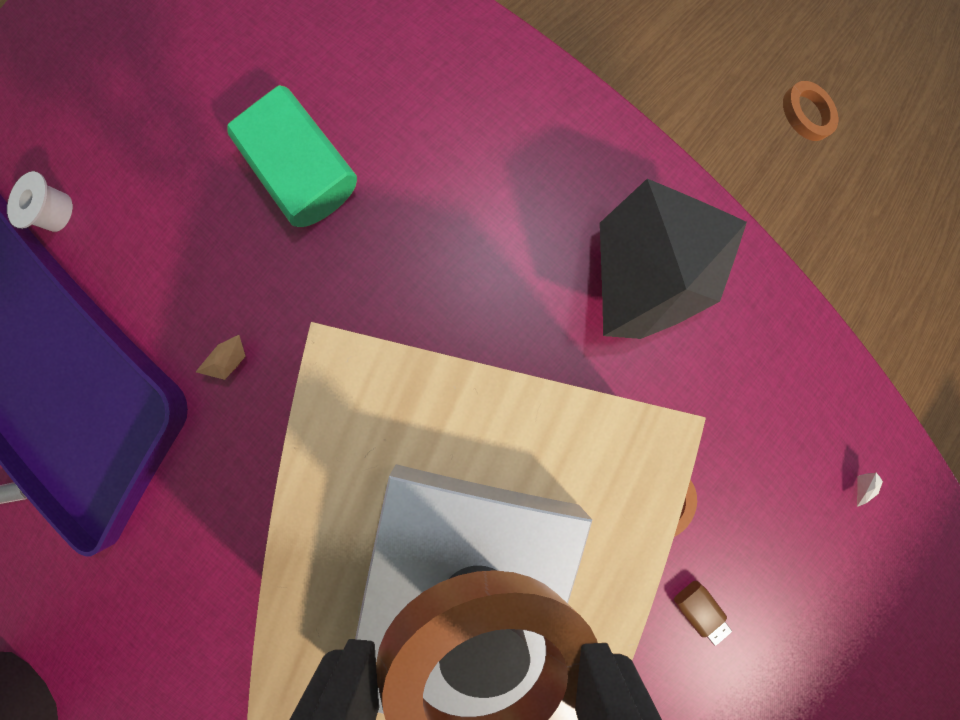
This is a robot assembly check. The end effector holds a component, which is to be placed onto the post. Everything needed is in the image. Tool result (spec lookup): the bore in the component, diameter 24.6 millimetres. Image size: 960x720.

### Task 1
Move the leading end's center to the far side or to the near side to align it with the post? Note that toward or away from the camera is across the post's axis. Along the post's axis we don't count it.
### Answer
Far side
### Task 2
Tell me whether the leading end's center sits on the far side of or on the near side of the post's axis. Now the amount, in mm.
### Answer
Near side, 12.6 mm
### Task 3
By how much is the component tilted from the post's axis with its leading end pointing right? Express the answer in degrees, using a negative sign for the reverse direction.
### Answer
-13
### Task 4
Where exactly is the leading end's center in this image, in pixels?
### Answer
(481, 663)
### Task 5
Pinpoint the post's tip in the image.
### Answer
(484, 662)
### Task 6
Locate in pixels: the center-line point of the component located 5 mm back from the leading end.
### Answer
(489, 677)
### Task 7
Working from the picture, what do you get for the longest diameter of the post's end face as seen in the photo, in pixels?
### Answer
91 px
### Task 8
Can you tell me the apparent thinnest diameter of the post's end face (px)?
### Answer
73 px
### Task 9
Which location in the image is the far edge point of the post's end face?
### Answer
(488, 697)
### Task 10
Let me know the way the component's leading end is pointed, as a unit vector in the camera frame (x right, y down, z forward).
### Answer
[-0.28, 0.01, 0.96]
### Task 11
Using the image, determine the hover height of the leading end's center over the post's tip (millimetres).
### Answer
20.5 mm
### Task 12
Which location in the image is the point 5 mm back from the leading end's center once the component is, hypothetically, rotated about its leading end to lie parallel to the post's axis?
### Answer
(482, 678)
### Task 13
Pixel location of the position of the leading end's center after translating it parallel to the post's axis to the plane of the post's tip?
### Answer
(476, 614)
